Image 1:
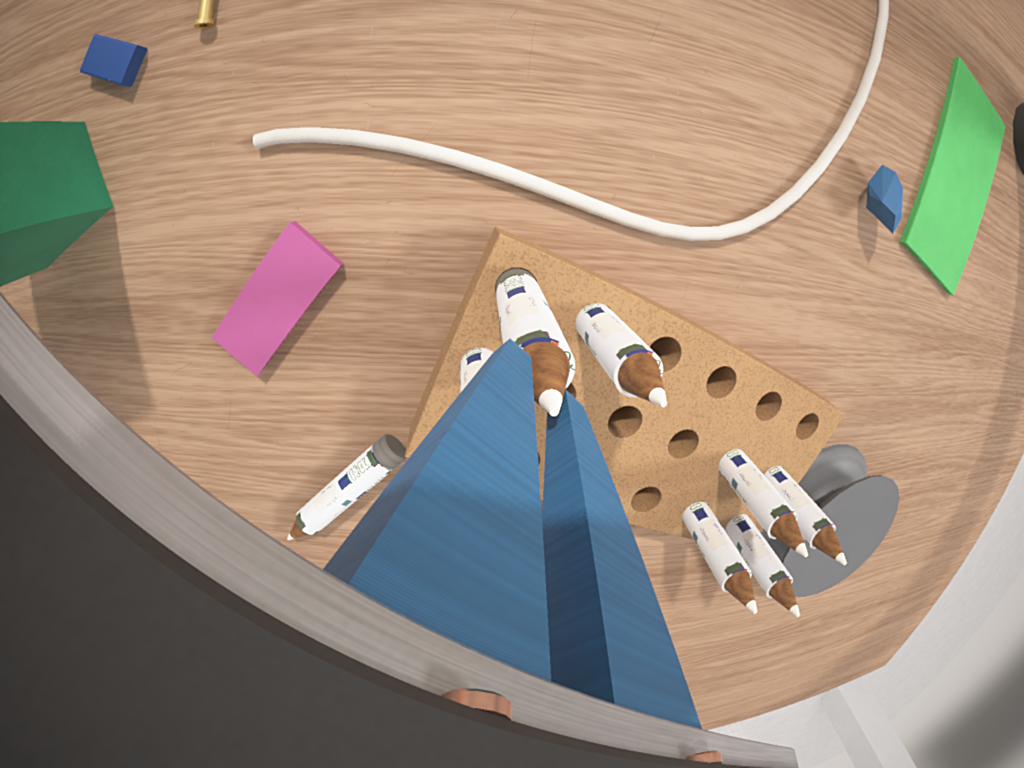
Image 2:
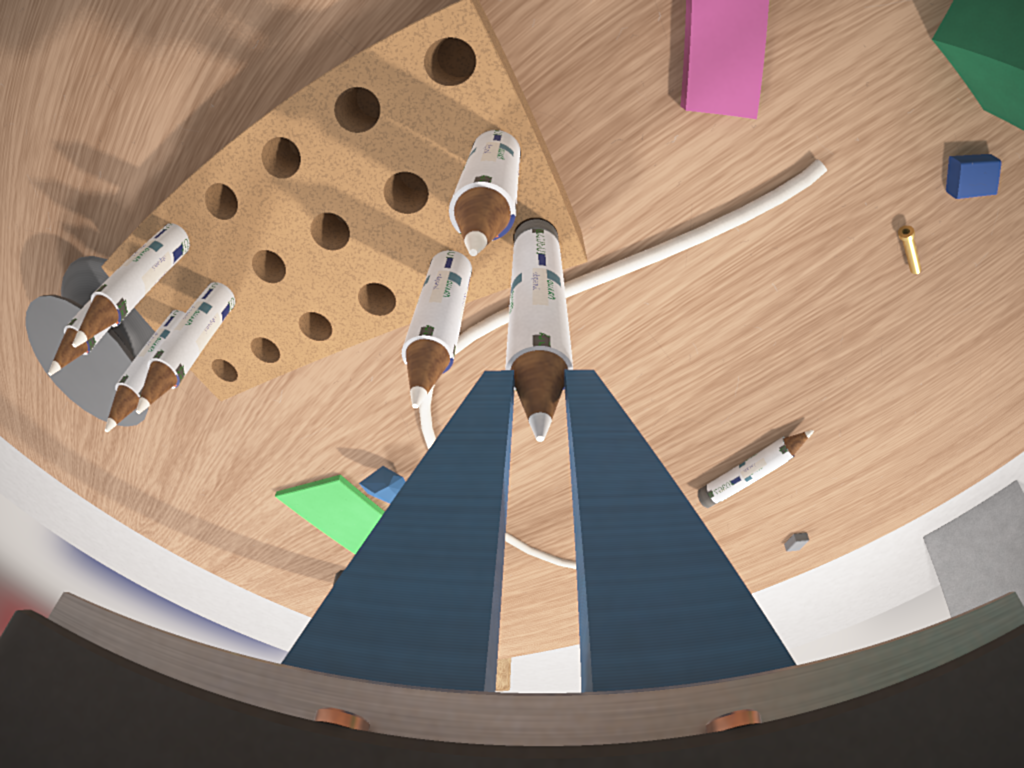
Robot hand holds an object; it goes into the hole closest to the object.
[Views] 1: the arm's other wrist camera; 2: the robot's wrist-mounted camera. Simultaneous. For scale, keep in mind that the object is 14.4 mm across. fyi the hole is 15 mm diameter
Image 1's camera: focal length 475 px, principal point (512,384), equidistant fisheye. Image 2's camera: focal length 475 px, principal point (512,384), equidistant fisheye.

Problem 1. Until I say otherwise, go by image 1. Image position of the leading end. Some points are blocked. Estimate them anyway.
(516,288)
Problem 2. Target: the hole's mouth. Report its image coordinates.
(516,288)
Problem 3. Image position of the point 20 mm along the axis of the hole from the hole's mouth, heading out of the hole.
(523,303)
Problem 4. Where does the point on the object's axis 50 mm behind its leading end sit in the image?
(532,339)
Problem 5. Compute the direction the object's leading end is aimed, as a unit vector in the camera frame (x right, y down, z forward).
[-0.07, -0.44, 0.90]
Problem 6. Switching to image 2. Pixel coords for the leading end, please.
(536,238)
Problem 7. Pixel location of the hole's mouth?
(535,237)
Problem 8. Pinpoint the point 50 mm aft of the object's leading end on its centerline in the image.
(538,324)
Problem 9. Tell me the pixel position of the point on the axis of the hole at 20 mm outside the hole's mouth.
(536,267)
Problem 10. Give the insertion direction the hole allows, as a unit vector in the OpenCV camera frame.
[0.04, -0.69, 0.72]
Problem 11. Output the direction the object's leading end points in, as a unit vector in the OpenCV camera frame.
[0.03, -0.67, 0.74]
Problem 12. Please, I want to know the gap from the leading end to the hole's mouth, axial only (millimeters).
0.4 mm
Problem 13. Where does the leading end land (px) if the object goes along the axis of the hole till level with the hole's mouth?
(536,237)
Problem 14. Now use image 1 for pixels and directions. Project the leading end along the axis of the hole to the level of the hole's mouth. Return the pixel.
(516,288)
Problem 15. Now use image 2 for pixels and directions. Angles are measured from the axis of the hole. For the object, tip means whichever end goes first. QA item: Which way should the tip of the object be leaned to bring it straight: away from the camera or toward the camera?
The tip should be leaned 2° toward the camera.
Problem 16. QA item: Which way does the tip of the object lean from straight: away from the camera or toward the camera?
The tip leans 2° away from the camera.
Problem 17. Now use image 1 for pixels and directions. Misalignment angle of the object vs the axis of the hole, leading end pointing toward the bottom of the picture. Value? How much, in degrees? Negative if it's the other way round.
-1
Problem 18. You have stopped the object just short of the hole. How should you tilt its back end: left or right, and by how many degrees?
Right, 2°
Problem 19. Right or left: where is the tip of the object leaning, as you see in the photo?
right
